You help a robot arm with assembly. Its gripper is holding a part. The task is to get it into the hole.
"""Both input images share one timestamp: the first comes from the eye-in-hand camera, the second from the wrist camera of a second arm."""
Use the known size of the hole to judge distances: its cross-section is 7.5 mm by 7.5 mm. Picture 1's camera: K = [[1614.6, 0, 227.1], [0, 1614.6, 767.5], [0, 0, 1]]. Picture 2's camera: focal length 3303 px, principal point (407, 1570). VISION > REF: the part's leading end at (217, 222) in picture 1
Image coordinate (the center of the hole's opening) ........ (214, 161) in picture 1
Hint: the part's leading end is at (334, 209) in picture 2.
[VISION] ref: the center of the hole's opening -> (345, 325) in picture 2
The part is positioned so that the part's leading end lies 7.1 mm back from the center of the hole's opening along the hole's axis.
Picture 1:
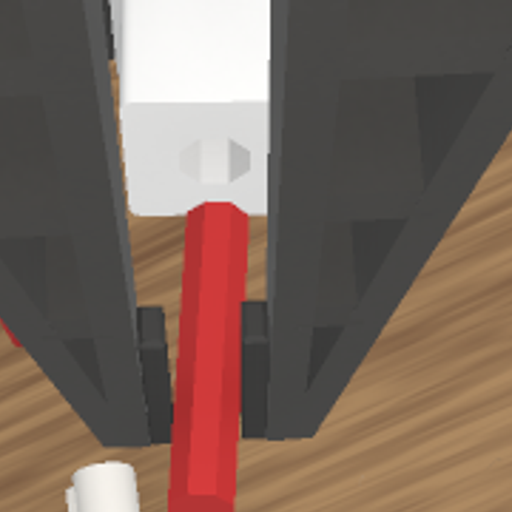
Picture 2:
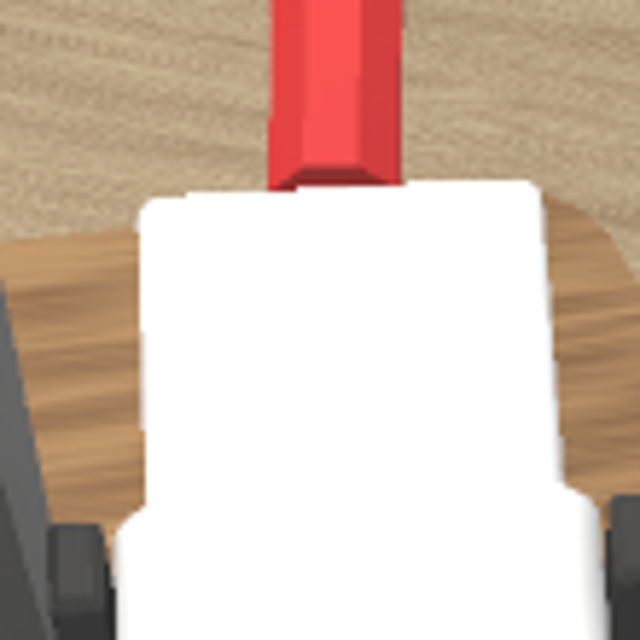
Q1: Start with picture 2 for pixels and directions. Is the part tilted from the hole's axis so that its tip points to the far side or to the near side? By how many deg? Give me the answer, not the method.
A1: far side, 3°

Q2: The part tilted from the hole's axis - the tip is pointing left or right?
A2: left

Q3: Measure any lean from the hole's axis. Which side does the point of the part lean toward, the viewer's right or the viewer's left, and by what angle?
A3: The viewer's left, 3°

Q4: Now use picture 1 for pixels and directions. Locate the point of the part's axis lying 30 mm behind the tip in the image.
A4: (202, 480)

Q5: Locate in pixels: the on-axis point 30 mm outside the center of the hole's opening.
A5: (217, 421)

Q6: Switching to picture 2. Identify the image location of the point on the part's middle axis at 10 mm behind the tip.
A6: (337, 40)

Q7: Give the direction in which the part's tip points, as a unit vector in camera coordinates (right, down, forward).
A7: [-0.01, 0.96, -0.26]

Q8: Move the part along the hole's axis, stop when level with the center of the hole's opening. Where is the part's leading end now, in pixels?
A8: (340, 328)

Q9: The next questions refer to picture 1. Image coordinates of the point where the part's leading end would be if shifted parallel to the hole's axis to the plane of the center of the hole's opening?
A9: (217, 162)

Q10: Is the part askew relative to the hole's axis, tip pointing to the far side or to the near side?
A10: far side

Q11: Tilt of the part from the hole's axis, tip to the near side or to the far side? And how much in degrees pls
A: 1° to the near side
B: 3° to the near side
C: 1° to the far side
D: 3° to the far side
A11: D
